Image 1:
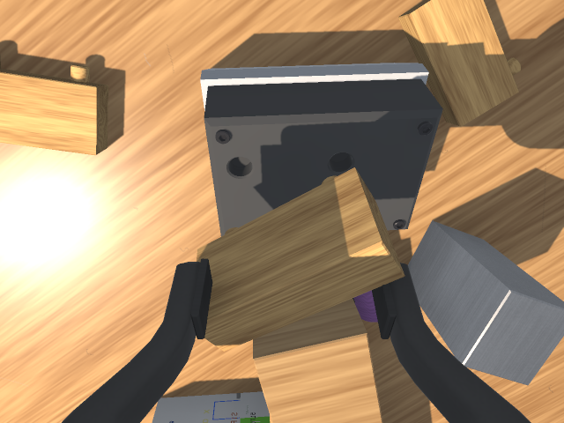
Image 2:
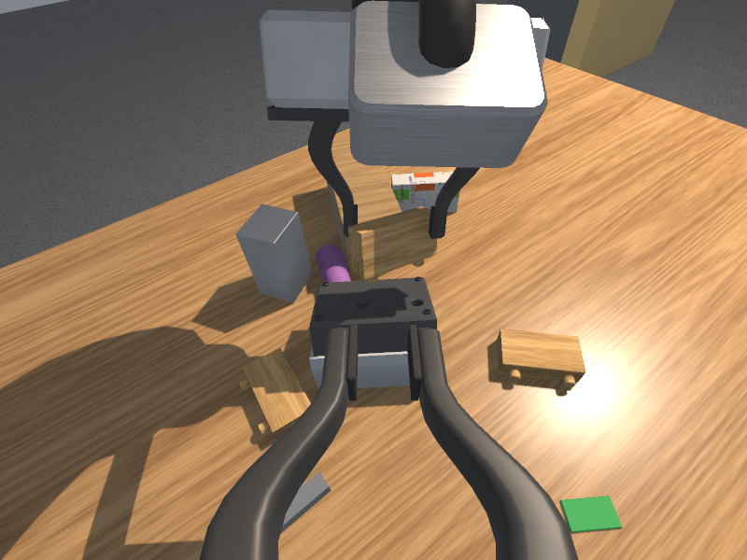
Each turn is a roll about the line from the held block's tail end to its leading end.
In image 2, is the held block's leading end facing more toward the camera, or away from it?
away
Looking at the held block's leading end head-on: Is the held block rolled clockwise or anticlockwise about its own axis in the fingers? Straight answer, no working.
clockwise
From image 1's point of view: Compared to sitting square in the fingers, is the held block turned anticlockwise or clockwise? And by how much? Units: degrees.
32 degrees anticlockwise
